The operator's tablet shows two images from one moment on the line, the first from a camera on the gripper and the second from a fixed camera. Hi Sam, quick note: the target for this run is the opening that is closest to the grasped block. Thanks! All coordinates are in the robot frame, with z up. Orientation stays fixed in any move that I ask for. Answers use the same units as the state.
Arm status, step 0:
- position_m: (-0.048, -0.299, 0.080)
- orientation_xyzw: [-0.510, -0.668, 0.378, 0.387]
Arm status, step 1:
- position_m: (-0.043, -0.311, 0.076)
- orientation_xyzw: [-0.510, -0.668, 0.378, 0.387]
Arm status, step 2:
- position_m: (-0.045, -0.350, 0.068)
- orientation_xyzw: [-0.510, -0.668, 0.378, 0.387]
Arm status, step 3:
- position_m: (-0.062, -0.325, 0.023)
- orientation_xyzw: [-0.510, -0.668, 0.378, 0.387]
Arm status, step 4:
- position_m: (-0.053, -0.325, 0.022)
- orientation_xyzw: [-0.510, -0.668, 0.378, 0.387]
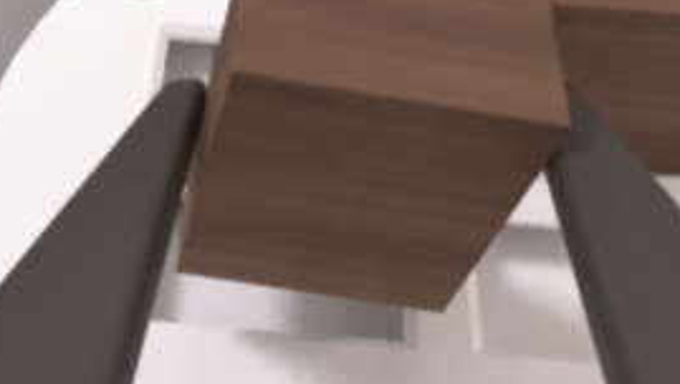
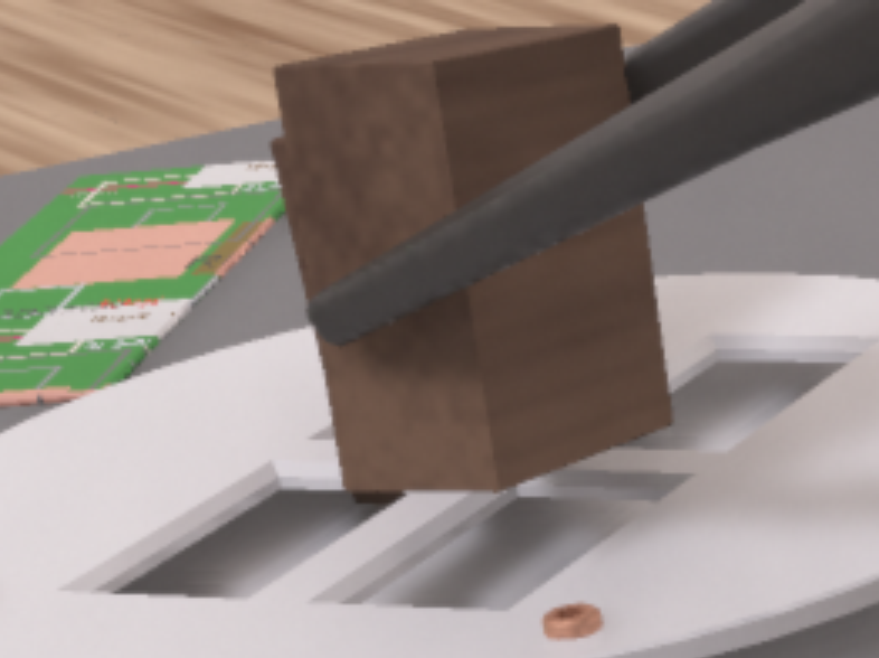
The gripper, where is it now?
(-0.053, -0.325, 0.022)
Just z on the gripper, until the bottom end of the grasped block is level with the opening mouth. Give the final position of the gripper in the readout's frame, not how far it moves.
(-0.053, -0.325, 0.016)
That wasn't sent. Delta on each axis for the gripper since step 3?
(0.009, 0.000, -0.001)
